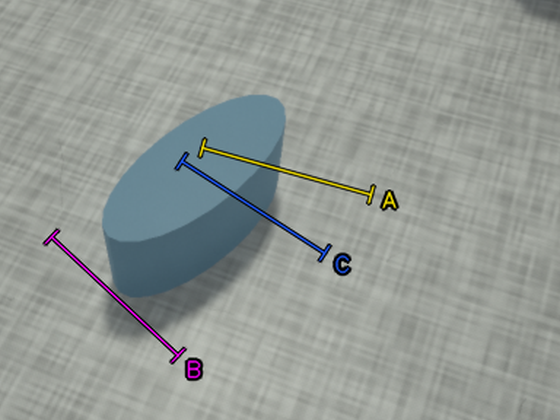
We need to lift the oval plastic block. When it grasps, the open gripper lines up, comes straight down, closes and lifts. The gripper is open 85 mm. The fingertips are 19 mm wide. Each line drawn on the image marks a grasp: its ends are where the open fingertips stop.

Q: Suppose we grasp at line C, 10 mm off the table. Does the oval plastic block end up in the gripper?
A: Yes
